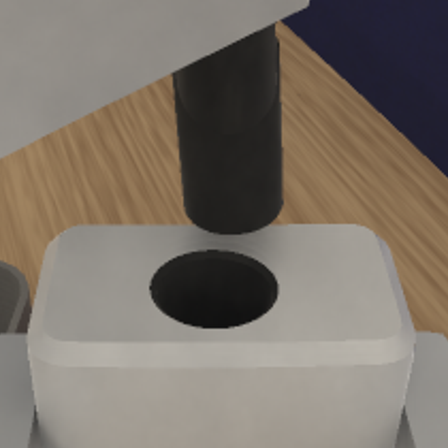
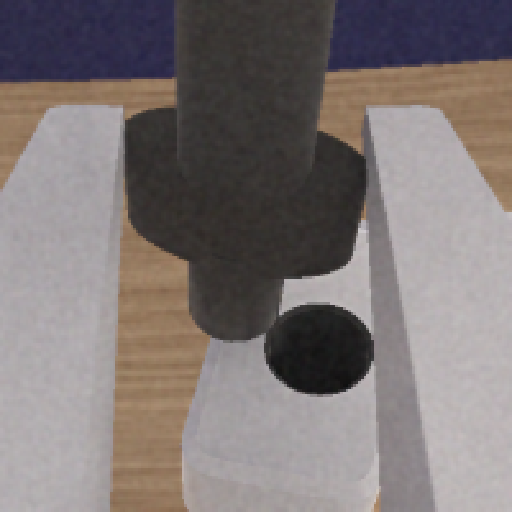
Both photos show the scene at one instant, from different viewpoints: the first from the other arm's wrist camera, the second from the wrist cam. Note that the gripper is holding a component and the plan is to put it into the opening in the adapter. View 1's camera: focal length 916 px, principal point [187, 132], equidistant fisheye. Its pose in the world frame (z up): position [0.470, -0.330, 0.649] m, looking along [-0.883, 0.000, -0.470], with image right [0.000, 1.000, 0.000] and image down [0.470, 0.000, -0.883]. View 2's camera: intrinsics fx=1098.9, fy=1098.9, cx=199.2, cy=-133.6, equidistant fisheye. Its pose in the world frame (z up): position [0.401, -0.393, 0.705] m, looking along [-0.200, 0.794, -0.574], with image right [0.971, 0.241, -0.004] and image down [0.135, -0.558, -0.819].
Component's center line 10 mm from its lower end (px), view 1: [229, 124]
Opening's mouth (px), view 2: [319, 348]
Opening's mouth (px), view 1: [214, 287]
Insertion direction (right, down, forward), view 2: [0.00, 0.82, 0.57]
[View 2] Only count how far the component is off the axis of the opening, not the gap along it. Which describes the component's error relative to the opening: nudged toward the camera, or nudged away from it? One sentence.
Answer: It's nudged away from the camera.
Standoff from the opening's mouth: 3 mm
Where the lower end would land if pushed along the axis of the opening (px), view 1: [233, 227]
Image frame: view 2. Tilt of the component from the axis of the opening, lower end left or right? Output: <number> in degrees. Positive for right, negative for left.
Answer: -1
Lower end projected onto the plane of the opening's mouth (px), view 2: [233, 315]
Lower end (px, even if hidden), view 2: [234, 303]
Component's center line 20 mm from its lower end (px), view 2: [240, 211]
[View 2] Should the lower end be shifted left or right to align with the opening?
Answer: Right
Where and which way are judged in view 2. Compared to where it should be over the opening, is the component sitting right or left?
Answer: left
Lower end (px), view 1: [233, 207]
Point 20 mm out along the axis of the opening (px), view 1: [217, 103]
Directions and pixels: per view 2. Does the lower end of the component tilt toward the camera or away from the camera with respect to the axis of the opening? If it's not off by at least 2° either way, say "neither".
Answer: Away
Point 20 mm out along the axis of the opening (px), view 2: [335, 250]
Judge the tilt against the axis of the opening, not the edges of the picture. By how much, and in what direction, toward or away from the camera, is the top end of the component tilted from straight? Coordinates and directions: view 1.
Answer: 2° toward the camera
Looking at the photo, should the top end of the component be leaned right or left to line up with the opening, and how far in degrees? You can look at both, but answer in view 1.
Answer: Right, 4°
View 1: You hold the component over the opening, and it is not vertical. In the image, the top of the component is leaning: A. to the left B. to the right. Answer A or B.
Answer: A
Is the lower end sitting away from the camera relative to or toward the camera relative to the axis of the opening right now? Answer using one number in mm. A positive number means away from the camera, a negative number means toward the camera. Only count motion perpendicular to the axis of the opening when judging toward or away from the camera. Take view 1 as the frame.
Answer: 11
